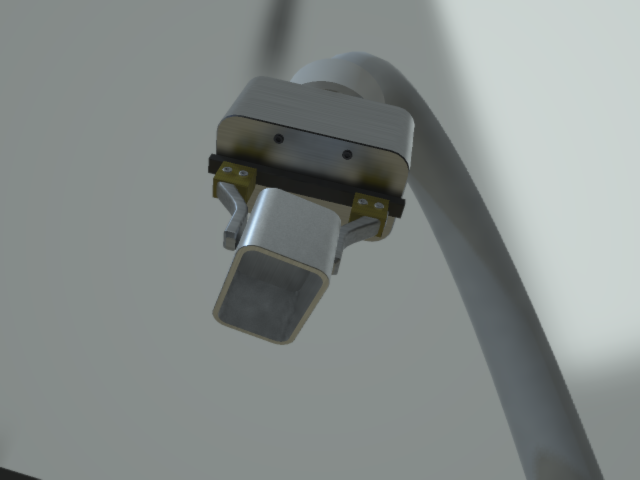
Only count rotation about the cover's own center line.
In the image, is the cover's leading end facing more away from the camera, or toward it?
Toward
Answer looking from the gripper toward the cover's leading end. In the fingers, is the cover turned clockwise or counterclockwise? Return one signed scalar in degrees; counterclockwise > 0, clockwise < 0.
13.1
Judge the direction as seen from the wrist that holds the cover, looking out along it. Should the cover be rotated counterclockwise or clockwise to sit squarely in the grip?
Clockwise
